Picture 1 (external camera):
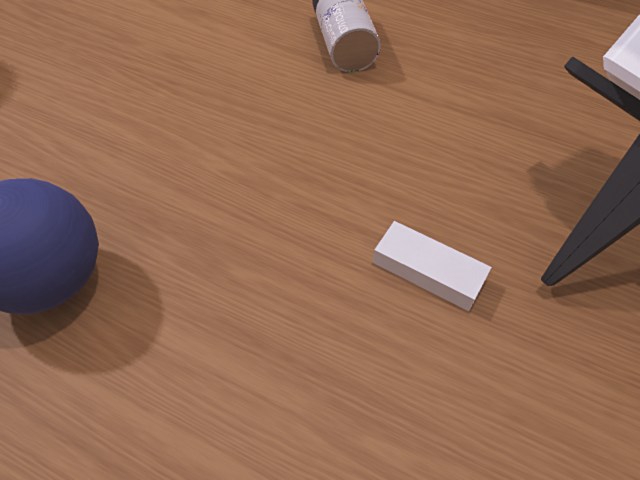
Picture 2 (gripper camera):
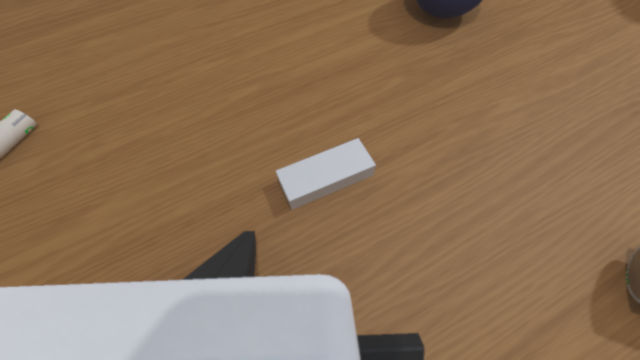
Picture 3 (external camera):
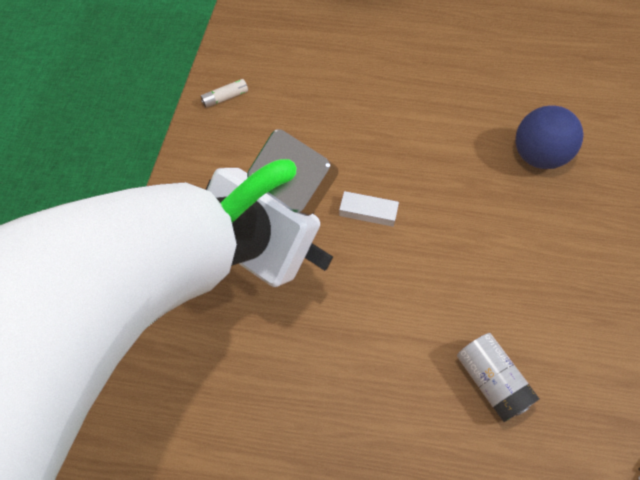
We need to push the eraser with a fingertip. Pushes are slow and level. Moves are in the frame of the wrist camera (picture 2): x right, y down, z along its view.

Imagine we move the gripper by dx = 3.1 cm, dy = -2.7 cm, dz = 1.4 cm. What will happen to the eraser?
It slides along with almost no turn.

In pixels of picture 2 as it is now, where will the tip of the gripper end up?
(310, 185)
